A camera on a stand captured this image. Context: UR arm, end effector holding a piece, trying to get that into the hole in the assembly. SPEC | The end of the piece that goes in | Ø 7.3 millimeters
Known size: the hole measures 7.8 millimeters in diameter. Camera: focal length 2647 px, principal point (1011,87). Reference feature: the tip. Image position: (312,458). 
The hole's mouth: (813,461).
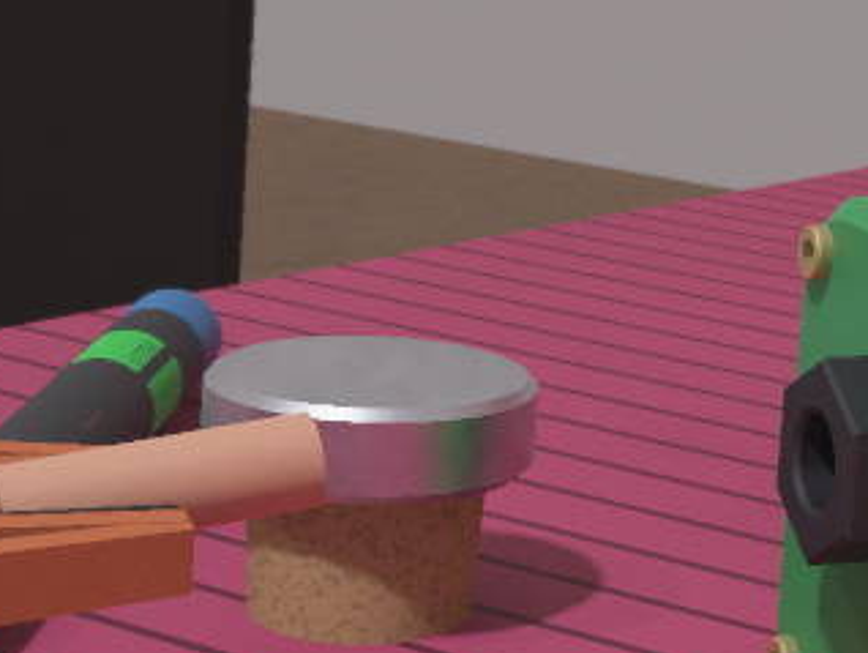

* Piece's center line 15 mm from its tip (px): (110,496)
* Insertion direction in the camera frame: [0.89, 0.03, 0.46]
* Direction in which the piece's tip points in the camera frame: [0.86, -0.12, 0.49]
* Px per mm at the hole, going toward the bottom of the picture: 12.6
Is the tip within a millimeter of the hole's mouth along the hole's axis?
No
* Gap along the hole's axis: 37.9 mm
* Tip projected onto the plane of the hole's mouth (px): (772,440)
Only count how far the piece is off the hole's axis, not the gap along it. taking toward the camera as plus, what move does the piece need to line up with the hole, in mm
+8.5 mm
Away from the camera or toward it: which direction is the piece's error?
Away from the camera.
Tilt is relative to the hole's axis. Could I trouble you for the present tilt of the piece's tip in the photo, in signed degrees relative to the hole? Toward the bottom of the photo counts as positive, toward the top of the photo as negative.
-8.3°
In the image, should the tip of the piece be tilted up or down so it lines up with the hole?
down
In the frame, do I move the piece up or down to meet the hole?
down
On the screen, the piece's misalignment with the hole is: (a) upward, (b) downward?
(a) upward
